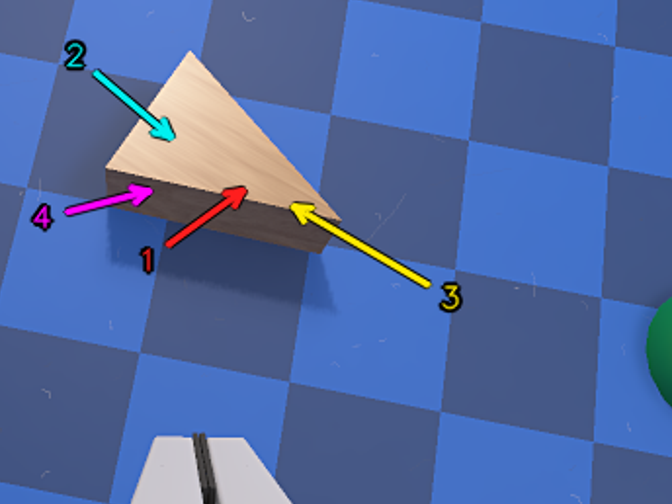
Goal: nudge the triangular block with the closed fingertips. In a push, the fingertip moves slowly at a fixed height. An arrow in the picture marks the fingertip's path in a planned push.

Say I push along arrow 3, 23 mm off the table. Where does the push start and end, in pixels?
From (427, 284) to (294, 206)

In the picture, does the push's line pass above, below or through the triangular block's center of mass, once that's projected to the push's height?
Through it

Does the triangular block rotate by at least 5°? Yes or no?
No
